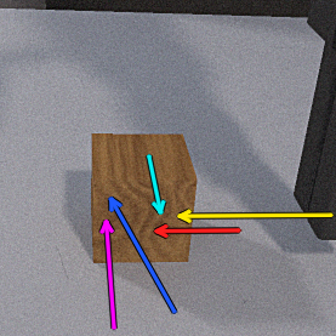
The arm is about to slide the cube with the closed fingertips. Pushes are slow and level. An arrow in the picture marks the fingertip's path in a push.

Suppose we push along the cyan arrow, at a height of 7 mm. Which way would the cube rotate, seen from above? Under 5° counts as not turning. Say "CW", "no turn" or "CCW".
CW
